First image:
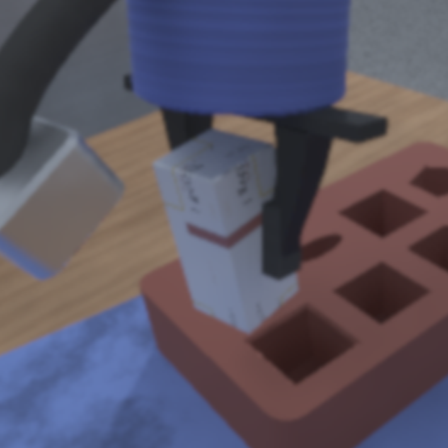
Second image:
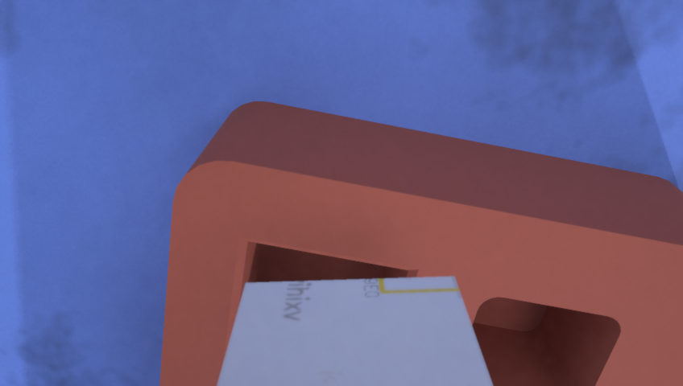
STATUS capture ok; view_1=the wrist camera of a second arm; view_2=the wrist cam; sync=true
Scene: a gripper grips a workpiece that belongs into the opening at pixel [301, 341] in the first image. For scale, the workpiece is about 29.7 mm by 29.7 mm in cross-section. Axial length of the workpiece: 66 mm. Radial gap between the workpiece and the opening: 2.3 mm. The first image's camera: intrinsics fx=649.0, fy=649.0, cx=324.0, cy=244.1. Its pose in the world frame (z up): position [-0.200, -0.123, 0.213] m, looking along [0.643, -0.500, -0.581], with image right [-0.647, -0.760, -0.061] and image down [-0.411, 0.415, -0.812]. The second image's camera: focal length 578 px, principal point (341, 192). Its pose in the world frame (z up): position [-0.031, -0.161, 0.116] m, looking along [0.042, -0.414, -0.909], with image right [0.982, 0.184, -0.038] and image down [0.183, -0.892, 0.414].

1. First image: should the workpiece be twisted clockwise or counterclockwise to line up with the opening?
clockwise
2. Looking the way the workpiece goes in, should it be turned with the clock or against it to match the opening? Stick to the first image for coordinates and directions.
With it
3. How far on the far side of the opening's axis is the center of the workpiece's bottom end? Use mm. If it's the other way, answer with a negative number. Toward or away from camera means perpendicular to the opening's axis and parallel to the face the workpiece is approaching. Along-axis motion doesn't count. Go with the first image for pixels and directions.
-6.1
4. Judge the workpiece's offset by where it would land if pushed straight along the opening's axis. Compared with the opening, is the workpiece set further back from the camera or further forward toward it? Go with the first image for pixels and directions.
Further forward
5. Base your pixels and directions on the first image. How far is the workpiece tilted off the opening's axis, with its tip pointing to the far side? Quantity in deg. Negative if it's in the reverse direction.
-0.8
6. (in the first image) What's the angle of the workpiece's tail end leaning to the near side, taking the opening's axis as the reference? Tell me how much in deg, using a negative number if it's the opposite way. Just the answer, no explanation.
-0.8
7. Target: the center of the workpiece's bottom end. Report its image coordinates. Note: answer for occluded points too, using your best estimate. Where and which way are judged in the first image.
(247, 299)
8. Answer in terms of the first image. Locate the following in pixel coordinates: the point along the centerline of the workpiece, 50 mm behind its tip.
(222, 192)
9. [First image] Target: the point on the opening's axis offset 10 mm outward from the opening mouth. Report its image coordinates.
(299, 324)
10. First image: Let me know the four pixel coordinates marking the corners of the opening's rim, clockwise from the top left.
(247, 340), (307, 305), (356, 342), (295, 382)
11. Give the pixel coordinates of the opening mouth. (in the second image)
(314, 325)
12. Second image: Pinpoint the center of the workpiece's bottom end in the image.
(352, 360)
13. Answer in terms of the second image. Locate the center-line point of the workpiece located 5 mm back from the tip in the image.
(353, 383)
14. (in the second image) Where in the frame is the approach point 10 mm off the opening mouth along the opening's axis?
(310, 356)
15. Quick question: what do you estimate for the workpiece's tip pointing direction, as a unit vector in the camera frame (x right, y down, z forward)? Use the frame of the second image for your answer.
[0.00, -0.39, 0.92]
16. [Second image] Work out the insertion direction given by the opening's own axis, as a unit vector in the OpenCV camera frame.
[0.04, -0.41, 0.91]
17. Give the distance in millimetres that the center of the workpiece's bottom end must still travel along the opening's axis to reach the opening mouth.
33.0 mm
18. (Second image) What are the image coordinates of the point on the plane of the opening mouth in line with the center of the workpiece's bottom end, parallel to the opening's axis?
(355, 251)
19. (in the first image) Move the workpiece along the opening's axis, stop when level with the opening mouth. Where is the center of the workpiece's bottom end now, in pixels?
(257, 358)
